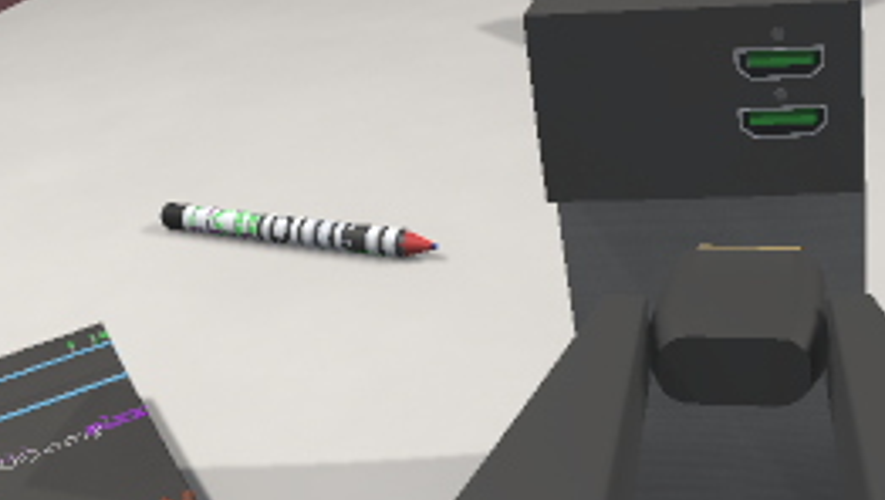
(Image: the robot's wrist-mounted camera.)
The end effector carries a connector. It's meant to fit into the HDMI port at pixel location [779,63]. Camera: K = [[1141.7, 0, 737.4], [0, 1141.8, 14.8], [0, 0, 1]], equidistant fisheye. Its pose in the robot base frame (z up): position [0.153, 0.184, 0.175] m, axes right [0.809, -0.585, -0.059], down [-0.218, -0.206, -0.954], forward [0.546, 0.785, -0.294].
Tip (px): (749, 261)
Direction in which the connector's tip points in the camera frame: [0.06, -0.13, 0.99]
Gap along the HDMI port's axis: 42.2 mm
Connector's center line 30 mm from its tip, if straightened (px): (740, 387)
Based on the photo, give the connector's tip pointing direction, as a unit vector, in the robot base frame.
[0.61, 0.77, -0.17]
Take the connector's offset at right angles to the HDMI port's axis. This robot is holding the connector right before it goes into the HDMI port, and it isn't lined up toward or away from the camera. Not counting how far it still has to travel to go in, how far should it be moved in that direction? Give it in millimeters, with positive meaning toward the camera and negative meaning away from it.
+14.3 mm
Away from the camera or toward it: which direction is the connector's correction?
Toward the camera.
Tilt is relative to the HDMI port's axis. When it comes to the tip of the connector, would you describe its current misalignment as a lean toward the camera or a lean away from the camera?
Away
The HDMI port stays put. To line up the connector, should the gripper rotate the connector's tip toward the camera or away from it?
Rotate the tip 10° toward the camera.
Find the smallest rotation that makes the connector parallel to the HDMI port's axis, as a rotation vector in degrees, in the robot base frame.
[8, -6, 0]
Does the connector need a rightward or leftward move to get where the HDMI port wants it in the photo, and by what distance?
Rightward, 3.4 mm
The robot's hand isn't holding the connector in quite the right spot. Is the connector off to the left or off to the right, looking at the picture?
It's off to the left.
